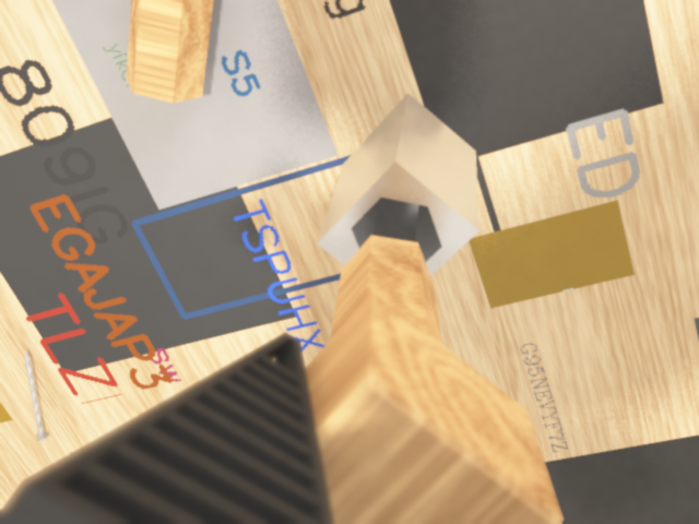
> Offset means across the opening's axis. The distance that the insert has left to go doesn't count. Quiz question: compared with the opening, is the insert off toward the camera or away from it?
Away from it
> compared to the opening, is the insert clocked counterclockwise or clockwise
counterclockwise
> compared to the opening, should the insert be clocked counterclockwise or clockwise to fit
clockwise
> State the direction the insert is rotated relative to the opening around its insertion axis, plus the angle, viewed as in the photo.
counterclockwise, 2°
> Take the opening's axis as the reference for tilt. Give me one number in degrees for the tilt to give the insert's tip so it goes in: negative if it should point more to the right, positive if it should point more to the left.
-3°
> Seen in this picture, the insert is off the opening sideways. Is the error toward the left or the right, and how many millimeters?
Toward the left, 0.7 mm
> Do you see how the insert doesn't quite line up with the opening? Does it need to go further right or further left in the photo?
It needs to go further right.
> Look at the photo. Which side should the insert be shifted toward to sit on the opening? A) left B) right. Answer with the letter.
B
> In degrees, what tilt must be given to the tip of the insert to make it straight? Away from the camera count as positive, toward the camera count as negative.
-11°
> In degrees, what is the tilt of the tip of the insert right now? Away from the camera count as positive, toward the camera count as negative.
+11°
